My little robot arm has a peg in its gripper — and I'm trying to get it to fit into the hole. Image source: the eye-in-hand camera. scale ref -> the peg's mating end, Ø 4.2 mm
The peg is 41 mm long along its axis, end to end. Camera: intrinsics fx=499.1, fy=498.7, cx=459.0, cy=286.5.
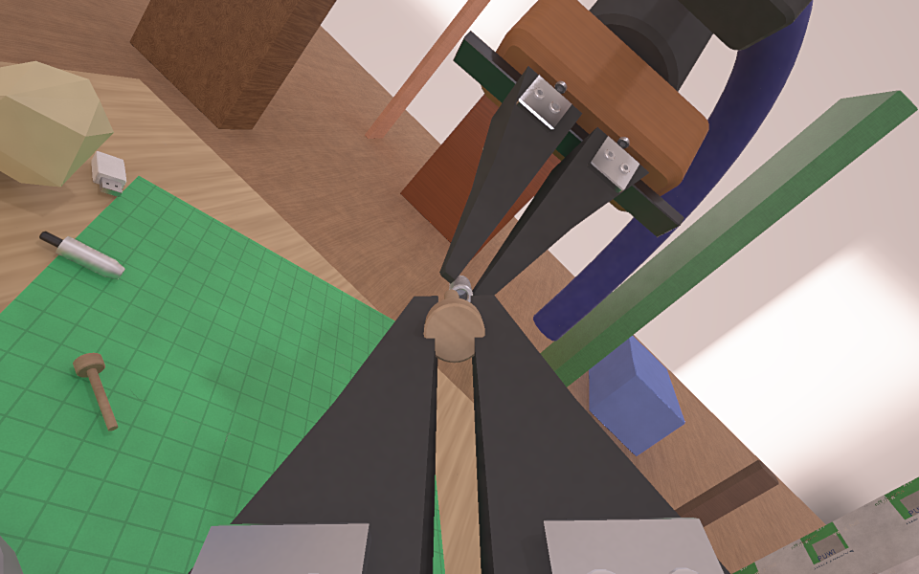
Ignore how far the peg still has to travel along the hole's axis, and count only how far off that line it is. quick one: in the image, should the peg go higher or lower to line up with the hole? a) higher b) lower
b

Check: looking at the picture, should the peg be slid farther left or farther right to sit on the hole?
Farther right
